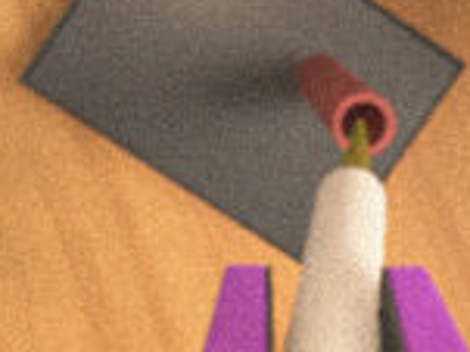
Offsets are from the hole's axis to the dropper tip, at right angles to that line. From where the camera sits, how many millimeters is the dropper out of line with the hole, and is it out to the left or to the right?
2 mm, to the left
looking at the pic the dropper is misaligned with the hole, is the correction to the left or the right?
to the right
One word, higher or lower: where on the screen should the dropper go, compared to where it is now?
lower
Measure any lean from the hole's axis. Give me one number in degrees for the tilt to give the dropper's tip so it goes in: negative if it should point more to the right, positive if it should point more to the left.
+12°
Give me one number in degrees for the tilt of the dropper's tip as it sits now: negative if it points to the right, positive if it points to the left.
-12°
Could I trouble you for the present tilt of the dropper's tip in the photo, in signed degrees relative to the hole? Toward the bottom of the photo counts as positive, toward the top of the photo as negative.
-4°
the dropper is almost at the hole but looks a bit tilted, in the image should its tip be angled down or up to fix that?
its tip should be angled down.
